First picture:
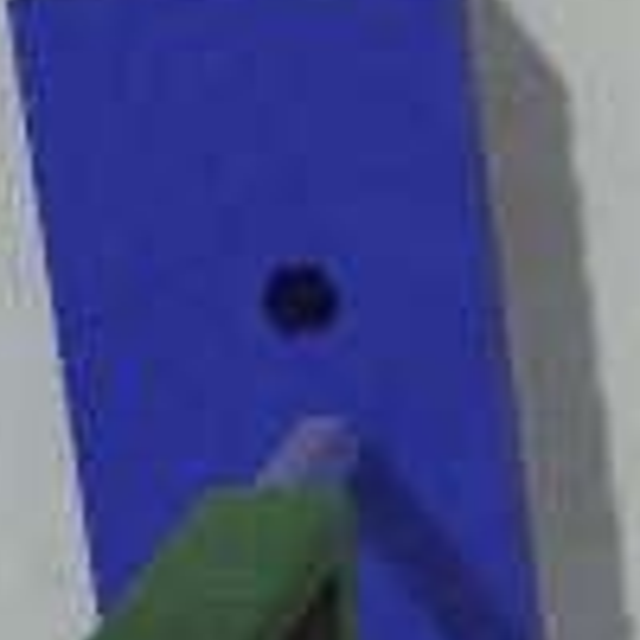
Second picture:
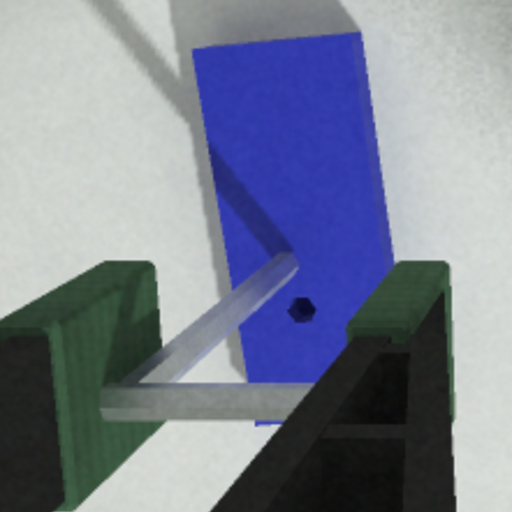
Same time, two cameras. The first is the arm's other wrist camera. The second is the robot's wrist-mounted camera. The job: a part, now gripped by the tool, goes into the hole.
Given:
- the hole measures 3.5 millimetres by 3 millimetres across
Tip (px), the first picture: [326, 446]
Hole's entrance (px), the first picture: [300, 302]
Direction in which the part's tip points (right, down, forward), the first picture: [-0.02, -0.24, 0.97]
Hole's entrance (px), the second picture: [301, 310]
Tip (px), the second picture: [286, 264]
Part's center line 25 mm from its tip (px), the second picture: [227, 314]
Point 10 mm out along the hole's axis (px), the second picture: [281, 330]
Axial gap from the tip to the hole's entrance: 1.5 mm
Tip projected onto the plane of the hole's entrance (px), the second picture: [289, 261]
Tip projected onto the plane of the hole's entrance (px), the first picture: [330, 439]
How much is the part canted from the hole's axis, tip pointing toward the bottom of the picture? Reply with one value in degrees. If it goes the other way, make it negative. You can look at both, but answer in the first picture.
0
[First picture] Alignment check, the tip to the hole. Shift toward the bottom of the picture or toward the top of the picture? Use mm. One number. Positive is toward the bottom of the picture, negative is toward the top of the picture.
-5.8
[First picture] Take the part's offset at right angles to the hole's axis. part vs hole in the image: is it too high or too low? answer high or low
low
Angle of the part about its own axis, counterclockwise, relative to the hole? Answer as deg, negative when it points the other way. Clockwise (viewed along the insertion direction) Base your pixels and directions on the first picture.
-6
